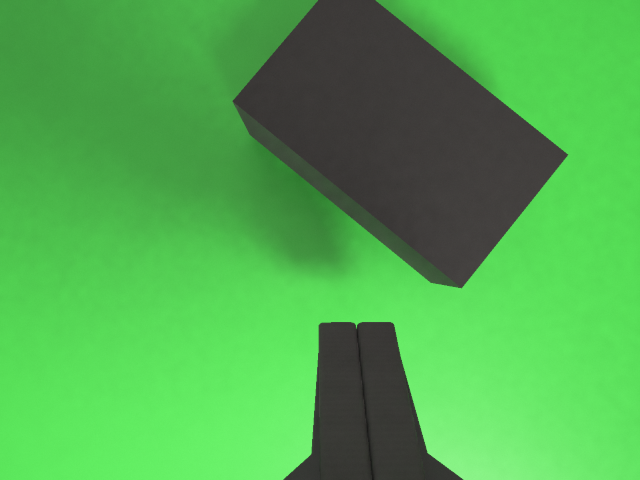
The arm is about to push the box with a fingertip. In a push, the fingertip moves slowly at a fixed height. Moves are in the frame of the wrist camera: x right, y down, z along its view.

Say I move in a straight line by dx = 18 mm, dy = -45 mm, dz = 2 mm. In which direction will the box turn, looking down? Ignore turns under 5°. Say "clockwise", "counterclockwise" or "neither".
counterclockwise

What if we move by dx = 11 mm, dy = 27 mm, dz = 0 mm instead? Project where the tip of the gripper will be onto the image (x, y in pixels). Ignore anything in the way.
[398, 443]
